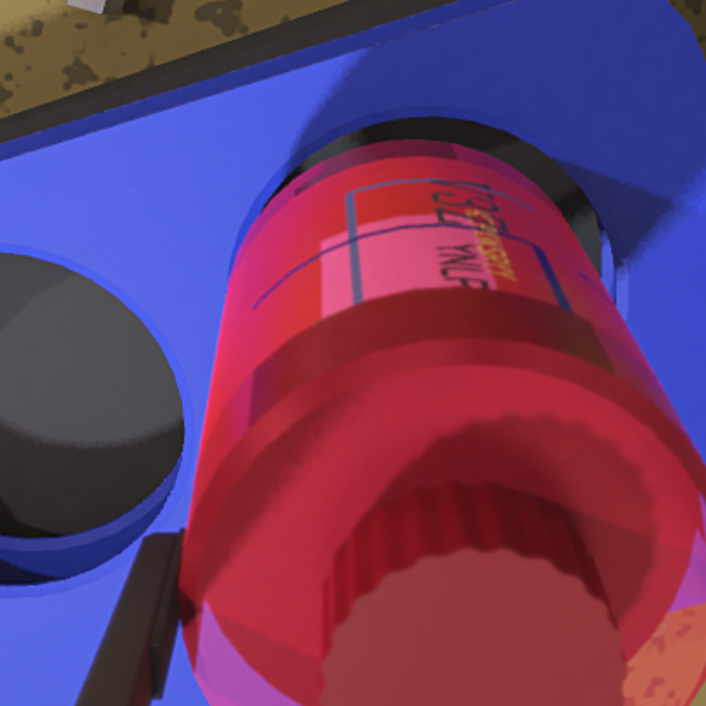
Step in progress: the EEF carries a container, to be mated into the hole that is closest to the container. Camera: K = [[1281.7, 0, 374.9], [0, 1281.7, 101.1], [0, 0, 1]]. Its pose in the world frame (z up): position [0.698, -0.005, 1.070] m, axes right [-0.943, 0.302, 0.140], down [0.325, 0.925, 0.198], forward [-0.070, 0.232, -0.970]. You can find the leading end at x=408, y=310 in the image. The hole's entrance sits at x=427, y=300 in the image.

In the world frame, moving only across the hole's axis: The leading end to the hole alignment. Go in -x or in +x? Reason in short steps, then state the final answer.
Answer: Move right ≈ 3.4 mm, along [-0.96, 0.22, 0.14]
Move away from the camera ≈ 5.3 mm, along [0.22, 0.98, -0.03]
x: 3.4 × -0.96 + 5.3 × 0.22 = -2.1 mm
So: -x
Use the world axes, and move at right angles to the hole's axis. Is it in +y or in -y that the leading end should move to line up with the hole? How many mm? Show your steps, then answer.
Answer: Move right ≈ 3.4 mm, along [-0.96, 0.22, 0.14]
Move away from the camera ≈ 5.3 mm, along [0.22, 0.98, -0.03]
y: 3.4 × 0.22 + 5.3 × 0.98 = 5.9 mm
So: 5.9 mm +y
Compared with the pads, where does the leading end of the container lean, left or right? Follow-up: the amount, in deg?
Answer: 3° left
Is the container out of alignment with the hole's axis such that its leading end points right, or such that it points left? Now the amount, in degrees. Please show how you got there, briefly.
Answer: Leading end at x=408, y=310
50 mm back along its center line: x=436, y=468
If it were straight, that would be at x=418, y=468
The difference has a component of 17.9 px right
At about 7.88 px/mm, that's 17.9 / 7.88 = 2.3 mm
Its rear end leans asin(2.3 / 50) = 3° that way, so its leading end points left
So: 3° left
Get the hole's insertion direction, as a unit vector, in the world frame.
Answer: [-0.15, 0.00, -0.99]
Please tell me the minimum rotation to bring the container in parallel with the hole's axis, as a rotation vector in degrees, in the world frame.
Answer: [1, 2, 0]
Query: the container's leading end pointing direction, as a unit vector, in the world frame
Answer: [-0.10, -0.01, -0.99]
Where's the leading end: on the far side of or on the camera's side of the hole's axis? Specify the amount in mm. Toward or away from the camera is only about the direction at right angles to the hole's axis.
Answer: 5.3 mm to the camera's side
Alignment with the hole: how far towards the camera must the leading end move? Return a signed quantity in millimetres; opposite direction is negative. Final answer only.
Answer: -5.3
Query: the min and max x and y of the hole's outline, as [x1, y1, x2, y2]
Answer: [238, 118, 615, 470]
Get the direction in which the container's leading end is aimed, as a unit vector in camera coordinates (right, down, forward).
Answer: [-0.05, -0.24, 0.97]
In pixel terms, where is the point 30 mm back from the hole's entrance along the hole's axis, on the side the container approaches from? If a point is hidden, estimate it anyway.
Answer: x=435, y=377
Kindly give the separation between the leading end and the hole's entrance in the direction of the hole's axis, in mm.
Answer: 15.9
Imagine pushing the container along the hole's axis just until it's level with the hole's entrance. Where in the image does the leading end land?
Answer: x=406, y=274
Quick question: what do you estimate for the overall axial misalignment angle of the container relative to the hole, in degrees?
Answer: 3
